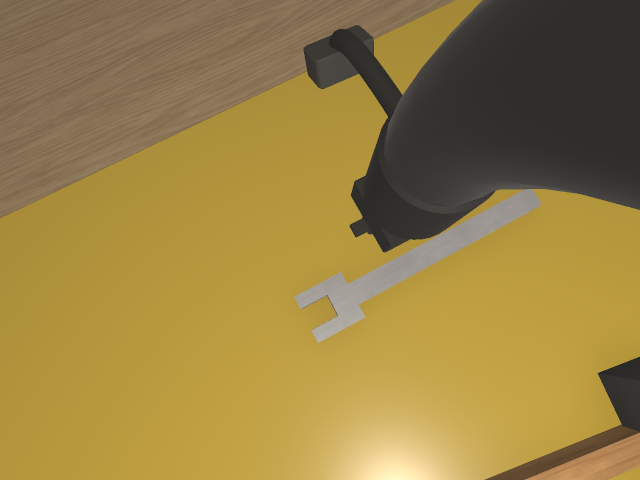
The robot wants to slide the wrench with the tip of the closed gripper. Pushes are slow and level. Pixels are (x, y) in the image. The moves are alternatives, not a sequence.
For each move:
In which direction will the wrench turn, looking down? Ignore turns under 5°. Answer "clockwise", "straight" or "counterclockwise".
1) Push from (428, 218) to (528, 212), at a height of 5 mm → clockwise
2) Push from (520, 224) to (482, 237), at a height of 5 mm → straight
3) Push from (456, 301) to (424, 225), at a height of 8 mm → counterclockwise
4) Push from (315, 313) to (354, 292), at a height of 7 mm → straight
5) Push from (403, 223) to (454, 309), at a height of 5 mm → clockwise
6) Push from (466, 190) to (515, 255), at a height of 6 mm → clockwise
